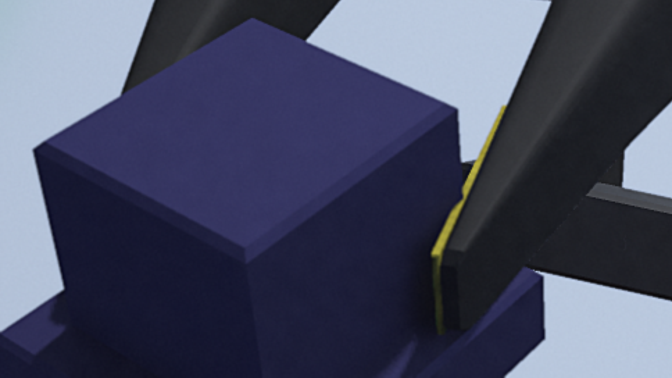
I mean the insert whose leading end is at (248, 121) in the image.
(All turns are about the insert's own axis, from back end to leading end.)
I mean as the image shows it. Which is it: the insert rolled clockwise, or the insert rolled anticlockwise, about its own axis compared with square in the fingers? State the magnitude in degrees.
23° clockwise
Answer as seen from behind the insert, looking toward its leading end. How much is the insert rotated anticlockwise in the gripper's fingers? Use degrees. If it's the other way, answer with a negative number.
23
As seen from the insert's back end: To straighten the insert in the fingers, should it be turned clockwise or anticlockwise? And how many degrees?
23° clockwise
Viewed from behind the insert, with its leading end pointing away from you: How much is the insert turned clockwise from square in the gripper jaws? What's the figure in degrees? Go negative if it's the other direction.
-23
